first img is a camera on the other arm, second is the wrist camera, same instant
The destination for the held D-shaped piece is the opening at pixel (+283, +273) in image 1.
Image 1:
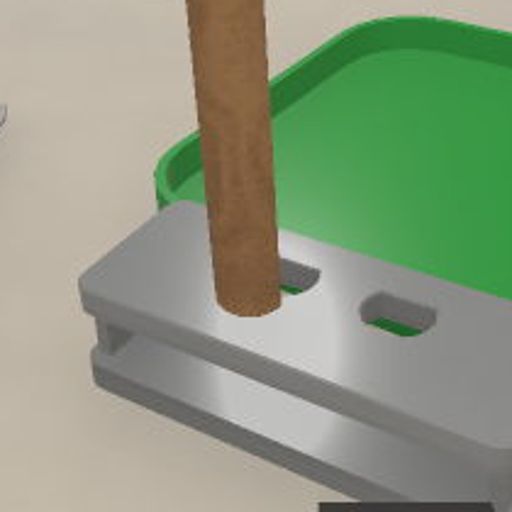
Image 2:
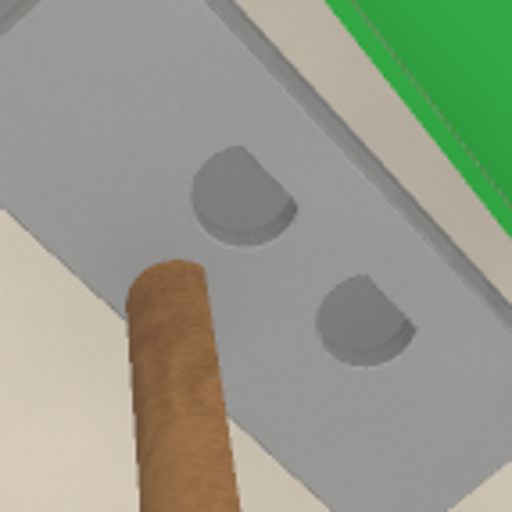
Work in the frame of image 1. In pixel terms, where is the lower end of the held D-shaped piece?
[251, 295]
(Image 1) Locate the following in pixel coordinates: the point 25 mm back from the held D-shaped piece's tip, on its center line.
[242, 175]
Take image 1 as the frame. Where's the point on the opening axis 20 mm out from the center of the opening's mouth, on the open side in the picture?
[279, 180]
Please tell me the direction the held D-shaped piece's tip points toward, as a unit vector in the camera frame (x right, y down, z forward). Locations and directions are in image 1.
[0.08, 0.81, 0.58]
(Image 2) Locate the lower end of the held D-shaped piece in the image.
[177, 303]
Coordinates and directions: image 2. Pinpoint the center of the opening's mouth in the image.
[246, 199]
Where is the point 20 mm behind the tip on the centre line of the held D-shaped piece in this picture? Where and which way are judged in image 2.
[187, 383]
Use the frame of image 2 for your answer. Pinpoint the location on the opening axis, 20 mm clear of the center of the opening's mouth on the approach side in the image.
[265, 263]
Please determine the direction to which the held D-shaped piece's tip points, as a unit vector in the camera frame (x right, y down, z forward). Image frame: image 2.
[-0.21, -0.55, 0.81]
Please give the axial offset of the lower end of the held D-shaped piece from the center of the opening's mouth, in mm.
5.2
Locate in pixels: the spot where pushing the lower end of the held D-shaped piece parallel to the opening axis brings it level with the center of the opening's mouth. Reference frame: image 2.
[174, 286]
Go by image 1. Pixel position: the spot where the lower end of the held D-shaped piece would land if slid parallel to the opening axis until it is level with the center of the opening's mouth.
[253, 319]
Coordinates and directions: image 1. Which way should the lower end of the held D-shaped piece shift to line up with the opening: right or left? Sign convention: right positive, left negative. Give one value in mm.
5.8
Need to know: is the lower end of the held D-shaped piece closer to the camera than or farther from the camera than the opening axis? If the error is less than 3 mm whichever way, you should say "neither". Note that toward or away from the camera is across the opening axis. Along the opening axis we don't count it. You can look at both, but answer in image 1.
Closer
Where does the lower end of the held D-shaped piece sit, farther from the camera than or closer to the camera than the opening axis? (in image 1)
Closer
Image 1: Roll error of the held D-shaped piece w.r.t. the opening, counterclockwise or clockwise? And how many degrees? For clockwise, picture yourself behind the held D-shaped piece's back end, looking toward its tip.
38° clockwise
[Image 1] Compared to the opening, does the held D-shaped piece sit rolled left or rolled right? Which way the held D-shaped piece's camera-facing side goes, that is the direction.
Left
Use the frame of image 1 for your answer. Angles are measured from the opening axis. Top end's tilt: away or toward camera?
toward
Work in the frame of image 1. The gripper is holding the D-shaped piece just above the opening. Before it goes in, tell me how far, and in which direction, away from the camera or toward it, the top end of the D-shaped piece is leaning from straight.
3 degrees, toward the camera
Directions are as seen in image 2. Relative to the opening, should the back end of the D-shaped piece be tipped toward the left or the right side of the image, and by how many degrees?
Toward the right side, 2 degrees
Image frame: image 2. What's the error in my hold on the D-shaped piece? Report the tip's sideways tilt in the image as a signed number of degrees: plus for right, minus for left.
2°
